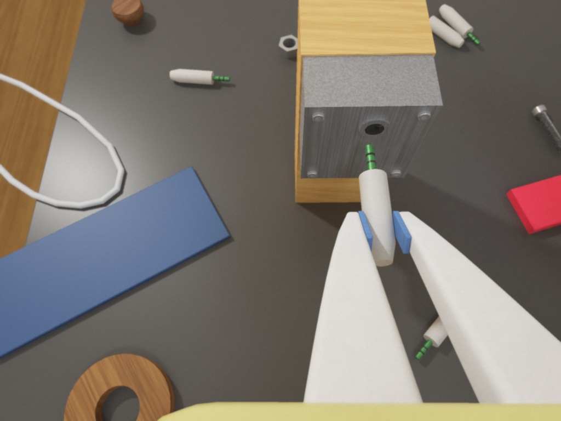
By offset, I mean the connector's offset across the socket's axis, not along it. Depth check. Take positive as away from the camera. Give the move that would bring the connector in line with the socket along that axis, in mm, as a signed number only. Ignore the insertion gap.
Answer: +3.3
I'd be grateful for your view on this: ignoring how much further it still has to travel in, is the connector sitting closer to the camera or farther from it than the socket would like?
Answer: closer
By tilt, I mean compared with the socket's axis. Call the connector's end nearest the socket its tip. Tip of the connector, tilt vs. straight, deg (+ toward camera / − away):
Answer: -4°
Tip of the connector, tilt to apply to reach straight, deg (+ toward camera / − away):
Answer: 4°
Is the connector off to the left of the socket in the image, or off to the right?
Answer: It's off to the left.
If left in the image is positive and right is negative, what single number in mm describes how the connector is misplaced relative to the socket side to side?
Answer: +2.7 mm
